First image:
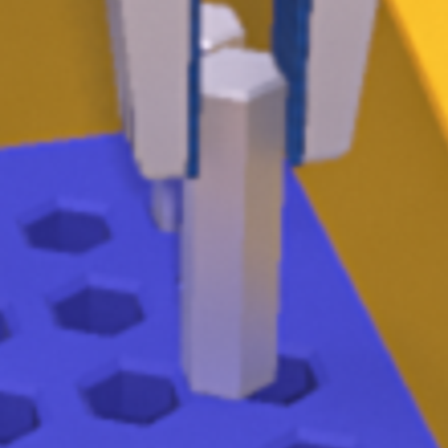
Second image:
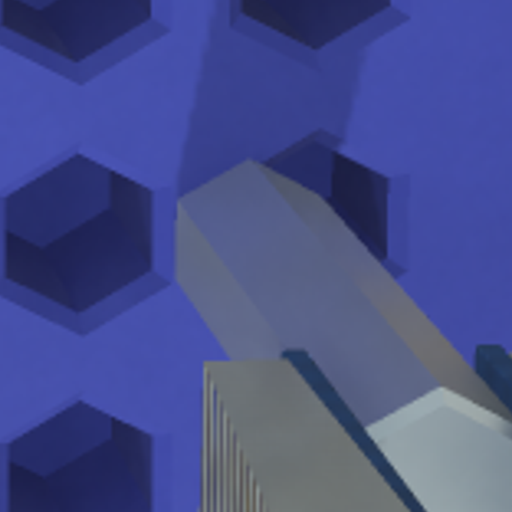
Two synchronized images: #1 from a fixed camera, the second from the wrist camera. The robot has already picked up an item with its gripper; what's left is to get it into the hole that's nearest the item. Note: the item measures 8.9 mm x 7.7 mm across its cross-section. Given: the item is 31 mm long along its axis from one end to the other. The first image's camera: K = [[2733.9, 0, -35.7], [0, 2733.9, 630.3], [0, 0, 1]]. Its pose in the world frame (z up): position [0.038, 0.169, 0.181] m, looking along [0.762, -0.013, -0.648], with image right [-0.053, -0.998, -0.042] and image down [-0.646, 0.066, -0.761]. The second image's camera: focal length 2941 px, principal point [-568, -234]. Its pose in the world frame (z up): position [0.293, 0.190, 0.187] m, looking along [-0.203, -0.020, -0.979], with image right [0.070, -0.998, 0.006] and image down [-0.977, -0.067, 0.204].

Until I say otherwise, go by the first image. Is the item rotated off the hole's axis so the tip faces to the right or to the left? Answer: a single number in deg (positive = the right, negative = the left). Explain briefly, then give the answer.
Tip at [227, 376]
30 mm back along its center line: [234, 79]
If it were straight, that would be at [235, 79]
The difference has a component of 0.3 px to the left
At about 12.09 px/mm, that's 0.3 / 12.09 = 0.0 mm
Its back end leans asin(0.0 / 30) = 0° that way
Final answer: 0
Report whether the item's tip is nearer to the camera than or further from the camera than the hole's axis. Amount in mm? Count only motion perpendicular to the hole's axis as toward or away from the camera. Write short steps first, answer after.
The first image: tip at [227, 376], hole at [271, 371]
The second image: tip at [244, 233], hole at [319, 227]
Let g be the gap along the axis, d the offset away from the first image's camera, and s the offset to the right in the first image
s ≈ -3.9 mm
In the first image it looks -0.6 mm out along the axis: 0.82 g + 0.57 d + 0.01 s = -0.6
In the second image it looks -2.1 mm out along the axis: 0.45 g - 0.53 d + 0.72 s = -2.1
Solving: g = 0.2 mm, d = -1.2 mm
Final answer: Nearer, 1.2 mm
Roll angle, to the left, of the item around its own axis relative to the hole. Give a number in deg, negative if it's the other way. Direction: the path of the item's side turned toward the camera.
+1
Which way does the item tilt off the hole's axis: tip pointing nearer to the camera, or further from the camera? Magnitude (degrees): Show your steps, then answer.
If it were straight, the item would be seen about 55° from end-on
It's seen about 55° from end-on
Its back end leans 55 - 55 = 0°
Final answer: 0°
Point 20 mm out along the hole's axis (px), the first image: [278, 179]
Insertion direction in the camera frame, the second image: [-0.01, -0.20, 0.98]
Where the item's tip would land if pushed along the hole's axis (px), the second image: [243, 232]
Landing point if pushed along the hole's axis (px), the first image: [227, 377]
